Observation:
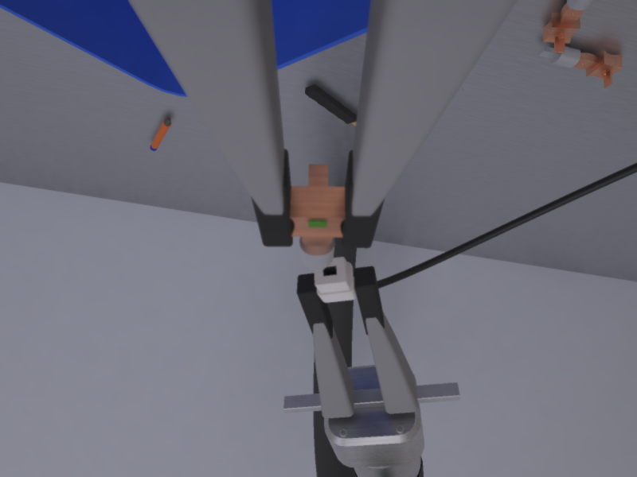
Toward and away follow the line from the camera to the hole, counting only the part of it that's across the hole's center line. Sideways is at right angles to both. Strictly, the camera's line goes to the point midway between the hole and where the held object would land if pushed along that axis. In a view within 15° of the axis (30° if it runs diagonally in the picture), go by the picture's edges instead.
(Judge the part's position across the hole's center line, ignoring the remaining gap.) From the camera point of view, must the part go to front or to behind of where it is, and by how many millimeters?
To behind, 3.7 mm
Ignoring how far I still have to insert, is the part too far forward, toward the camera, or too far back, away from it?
It's too far forward.
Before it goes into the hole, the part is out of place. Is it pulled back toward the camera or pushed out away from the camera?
Pulled back
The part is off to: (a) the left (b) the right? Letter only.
a
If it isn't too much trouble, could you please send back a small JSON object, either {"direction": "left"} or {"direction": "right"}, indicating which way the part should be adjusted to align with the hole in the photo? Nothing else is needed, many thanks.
{"direction": "right"}
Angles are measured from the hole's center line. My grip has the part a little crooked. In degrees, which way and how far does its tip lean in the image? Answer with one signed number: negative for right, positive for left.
11°
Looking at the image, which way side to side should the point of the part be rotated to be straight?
Right
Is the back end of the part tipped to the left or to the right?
right
